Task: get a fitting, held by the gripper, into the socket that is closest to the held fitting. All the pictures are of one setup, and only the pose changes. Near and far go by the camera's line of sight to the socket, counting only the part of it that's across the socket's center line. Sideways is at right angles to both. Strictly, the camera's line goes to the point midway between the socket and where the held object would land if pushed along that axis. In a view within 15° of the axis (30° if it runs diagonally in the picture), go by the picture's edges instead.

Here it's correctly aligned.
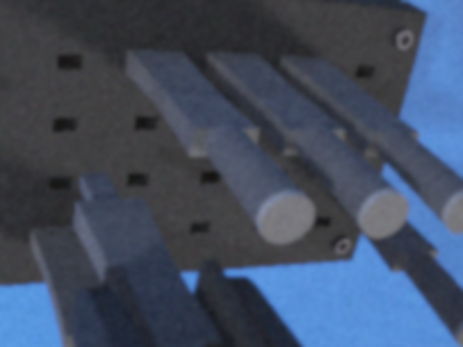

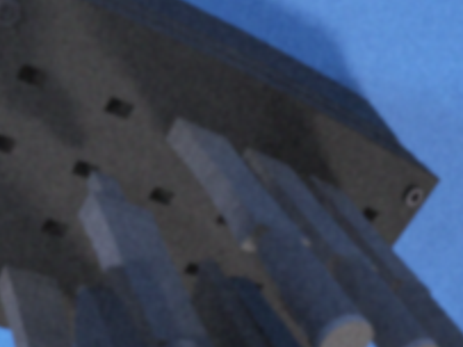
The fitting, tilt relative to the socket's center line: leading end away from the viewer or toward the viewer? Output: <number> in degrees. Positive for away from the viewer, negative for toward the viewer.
1
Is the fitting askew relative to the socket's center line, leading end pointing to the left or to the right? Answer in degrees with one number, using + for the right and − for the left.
2
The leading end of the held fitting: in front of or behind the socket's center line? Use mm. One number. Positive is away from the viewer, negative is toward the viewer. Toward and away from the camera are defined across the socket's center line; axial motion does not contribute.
-1.1
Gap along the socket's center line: 5.8 mm
